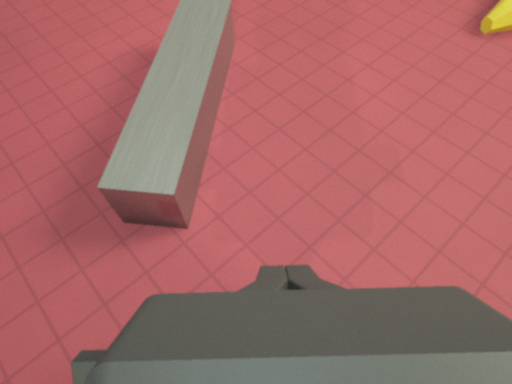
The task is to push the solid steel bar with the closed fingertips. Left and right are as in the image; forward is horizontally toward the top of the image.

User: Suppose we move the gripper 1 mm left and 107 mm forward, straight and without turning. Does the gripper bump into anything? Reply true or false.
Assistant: false

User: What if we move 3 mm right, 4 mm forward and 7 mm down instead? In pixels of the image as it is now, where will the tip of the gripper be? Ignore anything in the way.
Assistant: (289, 283)

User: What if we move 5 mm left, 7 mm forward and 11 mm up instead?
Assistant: (272, 260)
